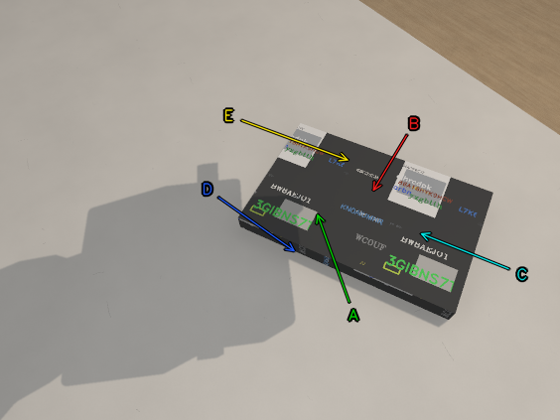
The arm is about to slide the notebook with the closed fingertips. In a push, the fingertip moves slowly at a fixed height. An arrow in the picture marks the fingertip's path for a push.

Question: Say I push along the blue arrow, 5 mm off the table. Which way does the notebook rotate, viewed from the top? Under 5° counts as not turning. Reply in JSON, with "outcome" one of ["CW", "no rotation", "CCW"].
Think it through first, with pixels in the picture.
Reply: The push goes from [218, 197] to [293, 250].
In the picture, it goes mostly right.
The center of mass is at [365, 209].
The push's line passes below the center of mass.
Pushing right, below the center of mass, turns it counterclockwise.
Answer: {"outcome": "CCW"}
